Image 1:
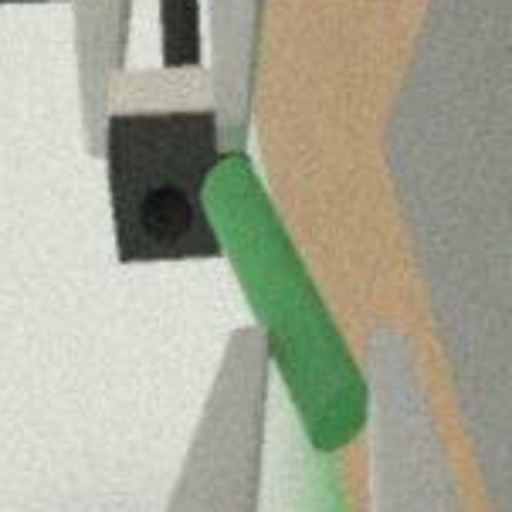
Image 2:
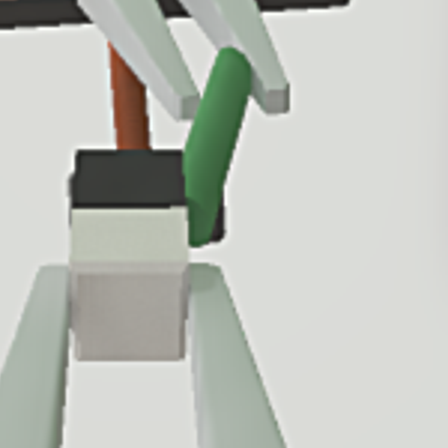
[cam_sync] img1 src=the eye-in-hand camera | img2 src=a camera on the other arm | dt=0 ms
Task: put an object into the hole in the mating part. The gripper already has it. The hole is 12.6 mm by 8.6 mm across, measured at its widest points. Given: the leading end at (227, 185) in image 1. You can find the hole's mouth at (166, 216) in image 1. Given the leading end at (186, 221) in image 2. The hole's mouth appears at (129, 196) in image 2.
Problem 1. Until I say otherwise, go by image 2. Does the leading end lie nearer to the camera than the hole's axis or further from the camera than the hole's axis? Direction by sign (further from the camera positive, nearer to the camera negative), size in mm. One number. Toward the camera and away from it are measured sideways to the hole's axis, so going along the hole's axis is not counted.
+7.5

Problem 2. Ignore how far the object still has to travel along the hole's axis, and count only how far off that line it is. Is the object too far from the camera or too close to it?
Too far from the camera, by 7.5 mm.

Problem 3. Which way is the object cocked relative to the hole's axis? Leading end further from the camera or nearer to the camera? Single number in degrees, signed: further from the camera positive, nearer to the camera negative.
-4.4

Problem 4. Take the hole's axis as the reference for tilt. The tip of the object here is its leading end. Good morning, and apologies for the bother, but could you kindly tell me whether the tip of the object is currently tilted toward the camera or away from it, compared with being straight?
Toward

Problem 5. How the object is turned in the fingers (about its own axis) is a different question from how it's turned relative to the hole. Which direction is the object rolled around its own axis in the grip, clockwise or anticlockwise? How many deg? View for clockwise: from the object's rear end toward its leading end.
21.0° clockwise

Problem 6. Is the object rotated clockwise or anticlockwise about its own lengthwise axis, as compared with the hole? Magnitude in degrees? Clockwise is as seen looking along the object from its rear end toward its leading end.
21.9° clockwise

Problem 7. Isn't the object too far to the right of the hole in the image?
Yes

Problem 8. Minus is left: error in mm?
9.7 mm

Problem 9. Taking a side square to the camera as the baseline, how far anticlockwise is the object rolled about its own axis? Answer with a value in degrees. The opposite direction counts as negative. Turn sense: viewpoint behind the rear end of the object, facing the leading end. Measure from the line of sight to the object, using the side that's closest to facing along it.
-33.4
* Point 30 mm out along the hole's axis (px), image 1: (168, 358)
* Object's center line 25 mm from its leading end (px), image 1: (276, 286)
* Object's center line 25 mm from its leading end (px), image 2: (212, 141)
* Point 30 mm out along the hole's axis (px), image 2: (129, 91)
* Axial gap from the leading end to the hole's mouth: 1.4 mm
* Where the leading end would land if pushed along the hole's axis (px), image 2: (187, 227)
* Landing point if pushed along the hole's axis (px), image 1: (227, 179)

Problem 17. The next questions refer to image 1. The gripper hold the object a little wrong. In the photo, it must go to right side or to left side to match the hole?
Left side

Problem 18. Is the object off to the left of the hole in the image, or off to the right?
It's off to the right.
